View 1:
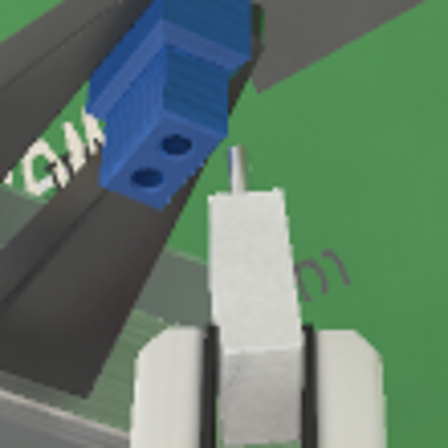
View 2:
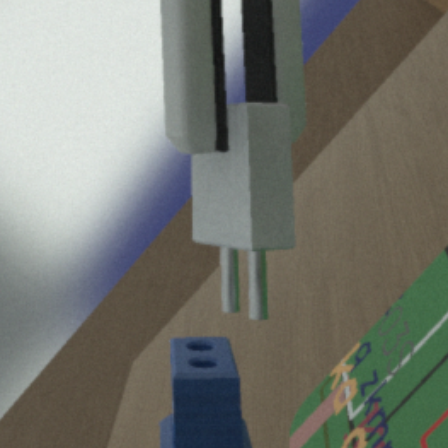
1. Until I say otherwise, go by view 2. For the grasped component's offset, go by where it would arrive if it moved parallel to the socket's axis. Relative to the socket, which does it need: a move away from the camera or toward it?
toward
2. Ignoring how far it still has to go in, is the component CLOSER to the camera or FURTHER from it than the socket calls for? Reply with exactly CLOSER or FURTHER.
FURTHER
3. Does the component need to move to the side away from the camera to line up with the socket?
No
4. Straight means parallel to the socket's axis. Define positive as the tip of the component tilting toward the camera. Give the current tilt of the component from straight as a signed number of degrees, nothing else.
6.3
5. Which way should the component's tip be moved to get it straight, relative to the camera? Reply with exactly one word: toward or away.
away
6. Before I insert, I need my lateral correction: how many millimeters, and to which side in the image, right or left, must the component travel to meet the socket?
4.8 mm, left
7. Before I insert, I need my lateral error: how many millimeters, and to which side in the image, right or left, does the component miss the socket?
4.8 mm, right
